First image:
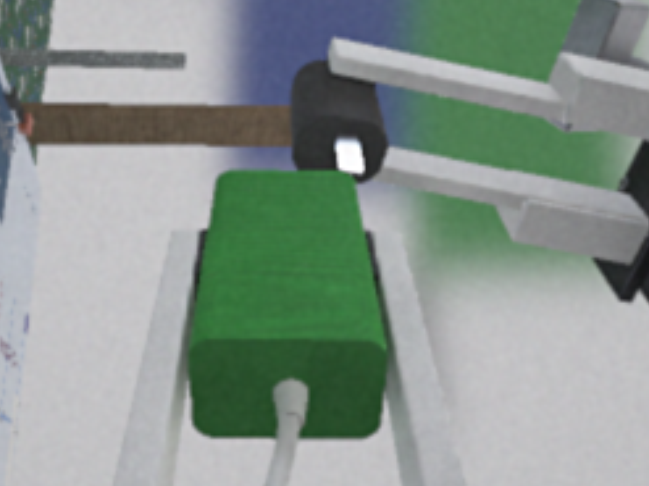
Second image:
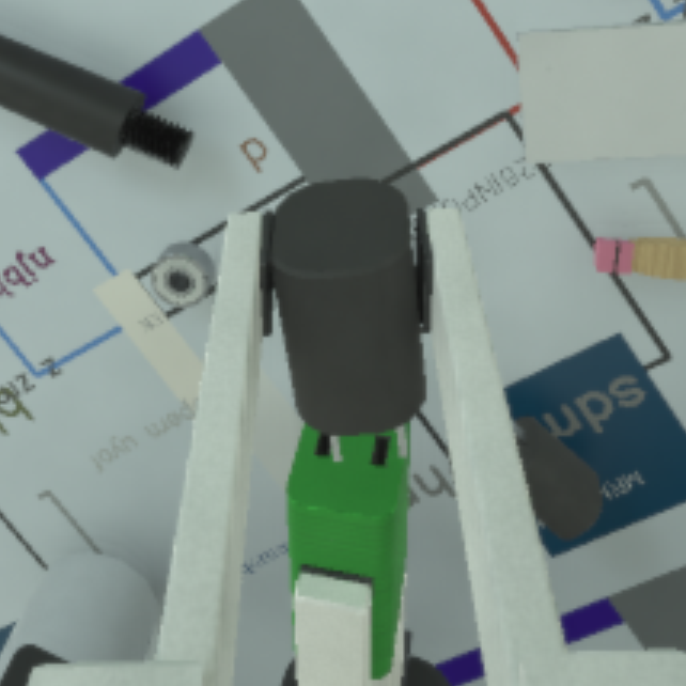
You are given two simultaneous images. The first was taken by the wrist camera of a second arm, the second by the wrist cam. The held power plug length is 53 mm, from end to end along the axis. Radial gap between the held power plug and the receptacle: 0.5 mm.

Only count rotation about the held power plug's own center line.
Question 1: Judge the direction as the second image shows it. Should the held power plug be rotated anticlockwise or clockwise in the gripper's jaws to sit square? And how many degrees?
2° anticlockwise

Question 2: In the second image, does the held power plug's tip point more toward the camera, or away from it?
away

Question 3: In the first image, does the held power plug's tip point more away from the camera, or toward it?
toward
